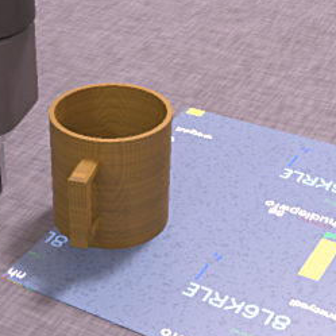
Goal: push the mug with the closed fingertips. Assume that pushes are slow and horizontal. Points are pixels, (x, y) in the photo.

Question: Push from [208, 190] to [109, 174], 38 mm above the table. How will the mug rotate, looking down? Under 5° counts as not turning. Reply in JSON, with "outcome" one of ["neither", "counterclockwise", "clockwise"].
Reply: {"outcome": "neither"}
